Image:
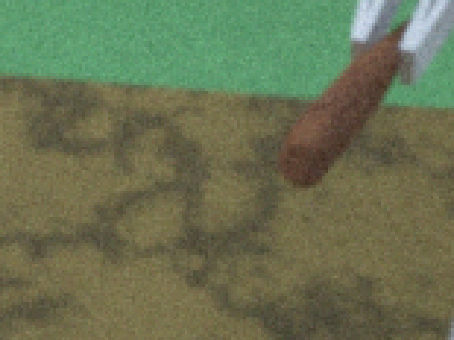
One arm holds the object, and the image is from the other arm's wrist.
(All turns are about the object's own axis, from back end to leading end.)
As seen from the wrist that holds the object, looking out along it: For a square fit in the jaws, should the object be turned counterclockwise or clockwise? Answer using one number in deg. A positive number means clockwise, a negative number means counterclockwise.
10

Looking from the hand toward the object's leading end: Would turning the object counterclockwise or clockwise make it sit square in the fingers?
Clockwise

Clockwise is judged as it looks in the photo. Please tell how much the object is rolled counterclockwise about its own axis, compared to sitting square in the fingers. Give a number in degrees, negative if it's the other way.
-10
